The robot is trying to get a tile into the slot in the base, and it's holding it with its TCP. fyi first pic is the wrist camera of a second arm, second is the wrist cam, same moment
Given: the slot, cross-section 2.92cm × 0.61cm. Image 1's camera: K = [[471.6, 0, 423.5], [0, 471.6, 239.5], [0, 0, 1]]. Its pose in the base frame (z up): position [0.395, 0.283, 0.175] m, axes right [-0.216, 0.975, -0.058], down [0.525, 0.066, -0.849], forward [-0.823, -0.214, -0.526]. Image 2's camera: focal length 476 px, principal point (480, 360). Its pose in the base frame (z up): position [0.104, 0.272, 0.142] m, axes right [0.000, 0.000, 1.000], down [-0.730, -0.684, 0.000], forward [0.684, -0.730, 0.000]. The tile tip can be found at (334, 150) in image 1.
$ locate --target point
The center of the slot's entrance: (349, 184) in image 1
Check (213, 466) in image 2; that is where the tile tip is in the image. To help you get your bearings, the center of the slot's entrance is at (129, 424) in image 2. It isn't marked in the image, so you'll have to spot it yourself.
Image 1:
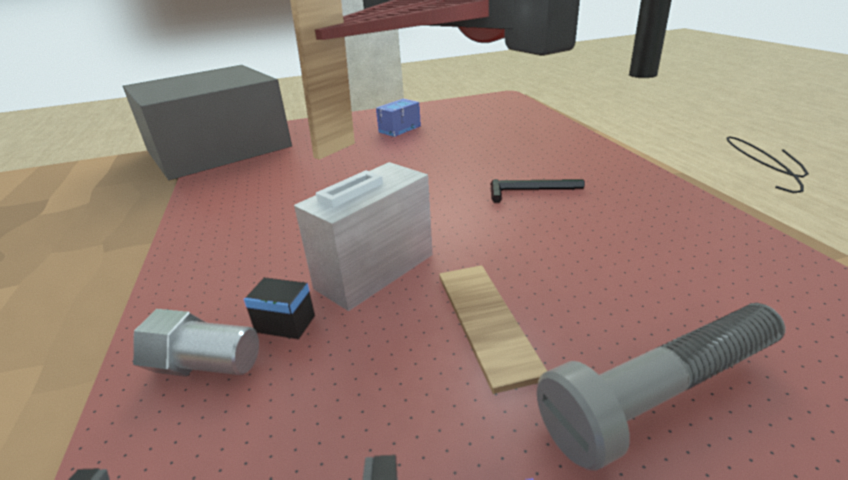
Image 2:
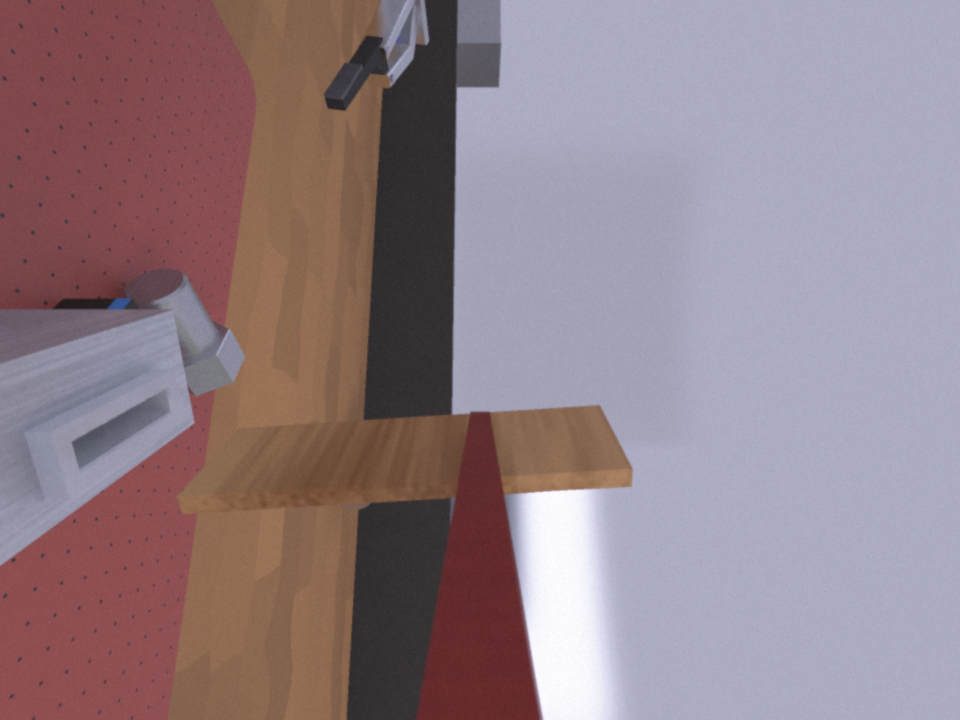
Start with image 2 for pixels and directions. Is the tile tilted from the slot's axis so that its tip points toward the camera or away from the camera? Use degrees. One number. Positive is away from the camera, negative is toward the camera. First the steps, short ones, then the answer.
If it were straight, the tile would be seen about 61° from end-on
It's seen about 59° from end-on
Its back end leans 61 - 59 = 2° toward the camera, so its tip points away from the camera
Final answer: 2

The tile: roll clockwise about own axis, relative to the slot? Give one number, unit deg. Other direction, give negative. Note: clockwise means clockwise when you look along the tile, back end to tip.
-5

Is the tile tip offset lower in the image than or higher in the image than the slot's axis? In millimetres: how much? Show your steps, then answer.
Tip at (213, 466), slot at (129, 424)
Gap along the axis ≈ 17.6 mm
Pushed straight in, it lands at (137, 466)
Its miss has a component of 42.6 px down in the image
Scale that way ≈ 4.47 px/mm
Offset = 42.6 / 4.47 = 9.5 mm
Final answer: 9.5 mm lower

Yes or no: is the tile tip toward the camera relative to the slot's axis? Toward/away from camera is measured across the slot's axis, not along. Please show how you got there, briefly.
Image 2: tip at (213, 466), slot at (129, 424)
Image 1: tip at (334, 150), slot at (349, 184)
Let g be the gap along the axis, d the offset away from image 2's camera, and s the offset downward in image 2
s ≈ 9.5 mm
In image 2 it looks 16.3 mm out along the axis: 0.81 g + 0.59 d - 0.03 s = 16.3
In image 1 it looks -5.4 mm across the axis (right is positive): -0.99 d - 0.16 s = -5.4
Solving: g = 17.6 mm, d = 3.9 mm
Final answer: no

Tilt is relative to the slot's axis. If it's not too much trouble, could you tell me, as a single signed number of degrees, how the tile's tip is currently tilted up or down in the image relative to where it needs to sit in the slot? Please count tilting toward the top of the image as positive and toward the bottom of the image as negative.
-4°

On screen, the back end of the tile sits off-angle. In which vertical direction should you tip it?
Down

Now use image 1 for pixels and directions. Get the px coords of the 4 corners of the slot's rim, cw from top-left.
(326, 192), (365, 174), (372, 176), (332, 195)

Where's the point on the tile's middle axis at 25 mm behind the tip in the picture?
(329, 106)

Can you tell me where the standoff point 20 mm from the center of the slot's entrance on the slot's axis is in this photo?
(344, 150)

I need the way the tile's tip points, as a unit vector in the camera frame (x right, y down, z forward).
[0.00, 0.82, 0.57]

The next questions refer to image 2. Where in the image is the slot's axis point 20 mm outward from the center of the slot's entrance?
(218, 424)

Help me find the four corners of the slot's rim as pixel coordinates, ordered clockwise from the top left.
(74, 441), (167, 389), (172, 411), (81, 469)

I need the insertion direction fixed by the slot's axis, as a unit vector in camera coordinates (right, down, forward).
[-1.00, 0.00, 0.00]

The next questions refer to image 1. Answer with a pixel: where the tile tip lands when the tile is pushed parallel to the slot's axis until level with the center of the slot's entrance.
(339, 179)

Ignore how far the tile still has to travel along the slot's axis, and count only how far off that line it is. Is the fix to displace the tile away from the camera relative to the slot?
No

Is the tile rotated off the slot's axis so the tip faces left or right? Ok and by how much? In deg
2° left
